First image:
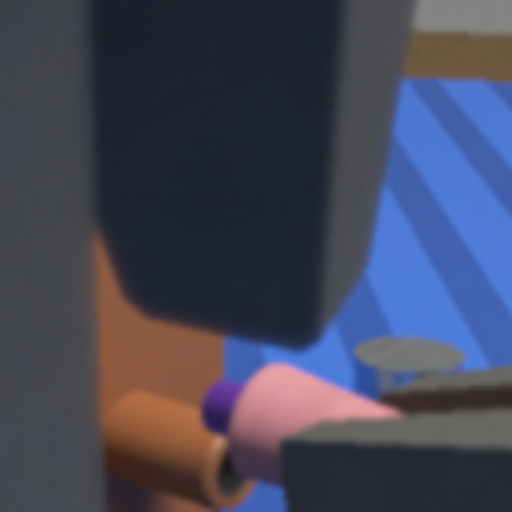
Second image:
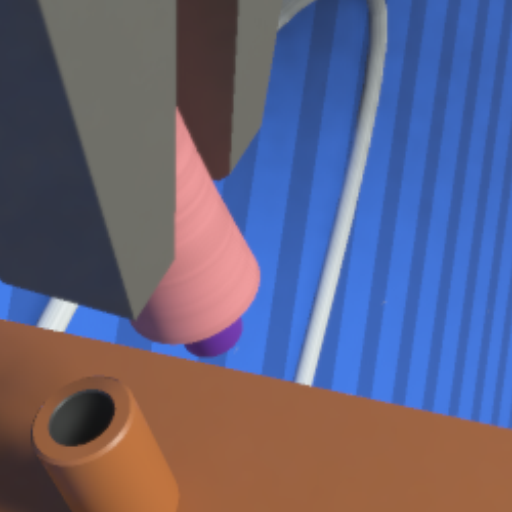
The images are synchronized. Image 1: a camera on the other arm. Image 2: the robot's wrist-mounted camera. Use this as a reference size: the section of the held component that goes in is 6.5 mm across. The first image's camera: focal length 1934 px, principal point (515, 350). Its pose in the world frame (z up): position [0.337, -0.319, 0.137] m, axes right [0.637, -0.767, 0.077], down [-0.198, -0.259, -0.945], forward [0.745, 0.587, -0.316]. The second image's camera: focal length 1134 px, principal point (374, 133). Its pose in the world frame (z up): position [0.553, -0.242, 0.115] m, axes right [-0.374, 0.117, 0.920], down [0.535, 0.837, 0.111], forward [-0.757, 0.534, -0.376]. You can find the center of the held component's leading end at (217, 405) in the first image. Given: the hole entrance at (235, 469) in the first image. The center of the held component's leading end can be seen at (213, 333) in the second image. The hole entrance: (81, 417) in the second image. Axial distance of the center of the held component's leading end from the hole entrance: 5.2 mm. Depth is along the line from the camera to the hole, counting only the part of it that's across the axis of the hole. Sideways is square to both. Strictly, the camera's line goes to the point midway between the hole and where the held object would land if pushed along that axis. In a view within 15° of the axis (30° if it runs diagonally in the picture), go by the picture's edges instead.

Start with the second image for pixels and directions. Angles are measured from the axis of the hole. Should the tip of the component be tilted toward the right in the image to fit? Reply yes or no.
no
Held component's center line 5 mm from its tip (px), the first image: (252, 417)
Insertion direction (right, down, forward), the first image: [-0.85, -0.23, 0.48]
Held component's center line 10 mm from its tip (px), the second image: (184, 270)
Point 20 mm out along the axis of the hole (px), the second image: (11, 290)
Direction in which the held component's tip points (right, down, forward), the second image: [0.20, 0.74, 0.64]
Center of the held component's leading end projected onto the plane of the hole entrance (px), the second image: (226, 364)
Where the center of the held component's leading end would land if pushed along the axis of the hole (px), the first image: (183, 394)
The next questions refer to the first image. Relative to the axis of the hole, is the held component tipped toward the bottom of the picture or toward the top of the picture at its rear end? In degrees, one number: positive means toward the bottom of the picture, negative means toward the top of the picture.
+1
